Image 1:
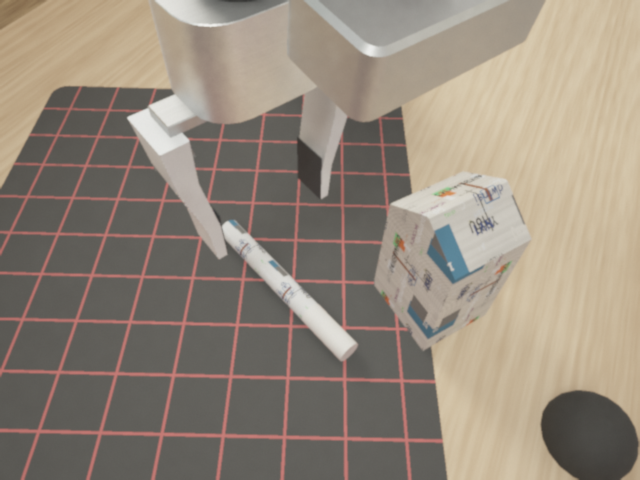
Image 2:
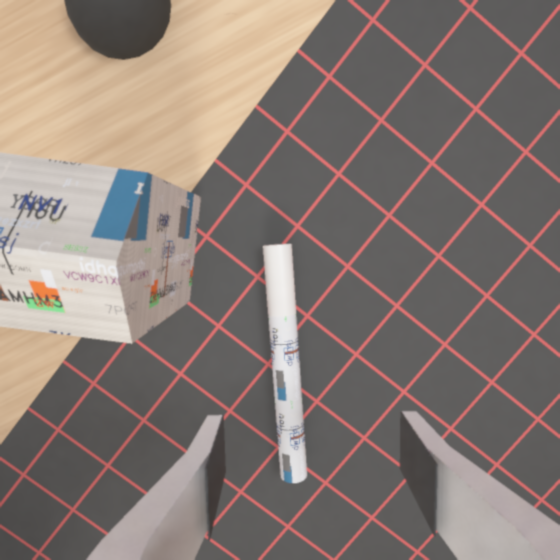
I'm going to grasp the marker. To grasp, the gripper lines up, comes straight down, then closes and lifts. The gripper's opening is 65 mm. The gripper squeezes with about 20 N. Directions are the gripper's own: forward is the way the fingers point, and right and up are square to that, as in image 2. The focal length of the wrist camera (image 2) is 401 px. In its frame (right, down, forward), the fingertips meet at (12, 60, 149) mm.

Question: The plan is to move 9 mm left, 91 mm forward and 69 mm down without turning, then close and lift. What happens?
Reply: It's held firmly, and lifts cleanly.

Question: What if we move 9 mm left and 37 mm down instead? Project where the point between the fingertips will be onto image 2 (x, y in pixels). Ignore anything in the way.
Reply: (289, 534)

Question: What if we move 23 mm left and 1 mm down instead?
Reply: (250, 444)

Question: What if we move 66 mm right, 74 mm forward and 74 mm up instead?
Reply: (423, 237)

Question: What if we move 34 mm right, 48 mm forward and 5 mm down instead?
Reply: (373, 400)

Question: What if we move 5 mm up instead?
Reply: (312, 429)

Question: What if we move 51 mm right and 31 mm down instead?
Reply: (447, 516)

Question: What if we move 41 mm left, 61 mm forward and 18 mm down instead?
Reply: (225, 416)
